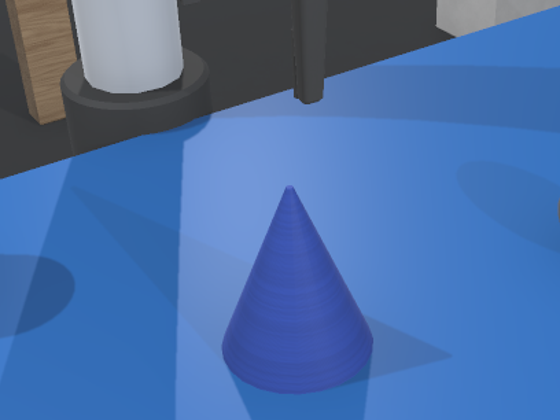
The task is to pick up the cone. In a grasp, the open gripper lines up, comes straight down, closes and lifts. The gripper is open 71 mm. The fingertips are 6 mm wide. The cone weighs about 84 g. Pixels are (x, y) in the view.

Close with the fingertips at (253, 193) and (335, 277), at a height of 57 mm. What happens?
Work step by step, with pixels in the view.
Way in: clear.
The fingers overlap it by 22 mm from their tips.
Width at the pads: 19 mm
Once gripped, the pads press on it about 20° from head-on.
Weight: about 84 g
Center of mass: (295, 305), 0 mm horizontally from the middle of where it's gripped
The pads can hold that.
Answer: It's held firmly, and lifts cleanly.
